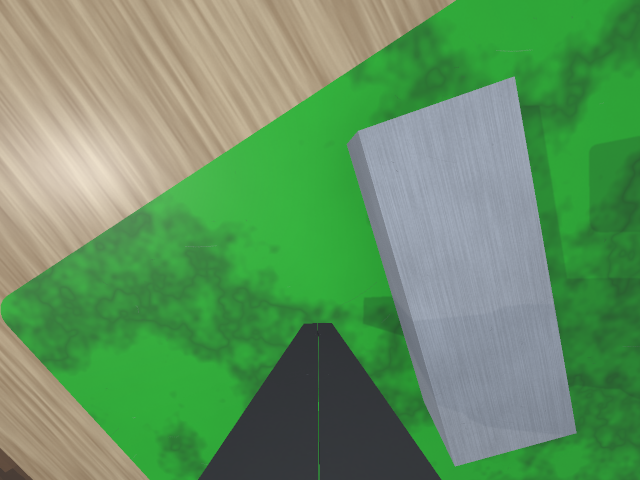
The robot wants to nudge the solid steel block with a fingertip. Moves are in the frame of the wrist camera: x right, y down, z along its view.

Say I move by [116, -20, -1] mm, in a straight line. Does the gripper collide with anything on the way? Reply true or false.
true
